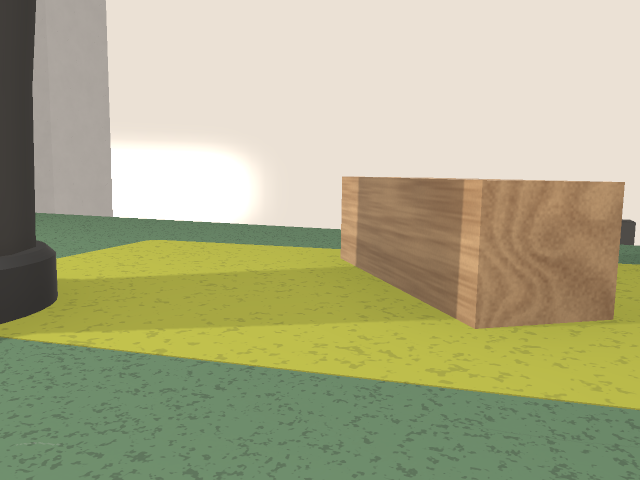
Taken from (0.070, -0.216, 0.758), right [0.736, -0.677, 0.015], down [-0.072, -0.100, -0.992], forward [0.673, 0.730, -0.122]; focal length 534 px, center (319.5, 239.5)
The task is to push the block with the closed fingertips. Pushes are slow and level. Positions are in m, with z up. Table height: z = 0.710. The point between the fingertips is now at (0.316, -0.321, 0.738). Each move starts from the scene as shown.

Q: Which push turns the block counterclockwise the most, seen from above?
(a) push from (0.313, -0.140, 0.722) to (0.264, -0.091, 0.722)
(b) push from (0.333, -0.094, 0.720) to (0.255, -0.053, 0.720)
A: (b)
